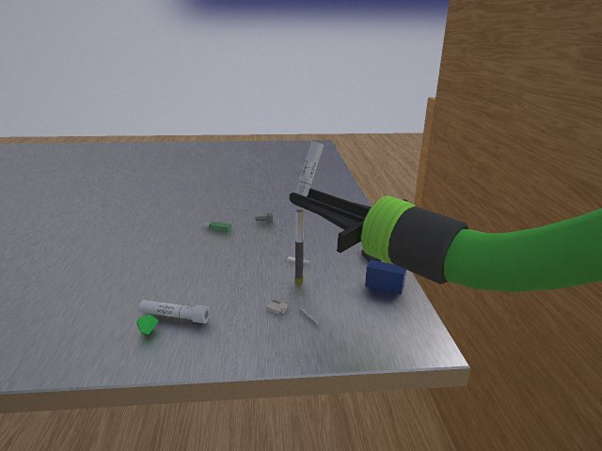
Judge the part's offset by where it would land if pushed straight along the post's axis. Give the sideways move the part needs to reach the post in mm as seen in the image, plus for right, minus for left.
+2.8 mm
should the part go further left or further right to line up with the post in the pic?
further right
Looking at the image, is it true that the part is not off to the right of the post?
Yes
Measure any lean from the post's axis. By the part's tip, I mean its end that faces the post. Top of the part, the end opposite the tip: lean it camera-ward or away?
Camera-ward
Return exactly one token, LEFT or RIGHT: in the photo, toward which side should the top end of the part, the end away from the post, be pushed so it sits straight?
LEFT
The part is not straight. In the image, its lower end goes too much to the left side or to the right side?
left
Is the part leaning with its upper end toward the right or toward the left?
Its upper end is leaning toward the right.
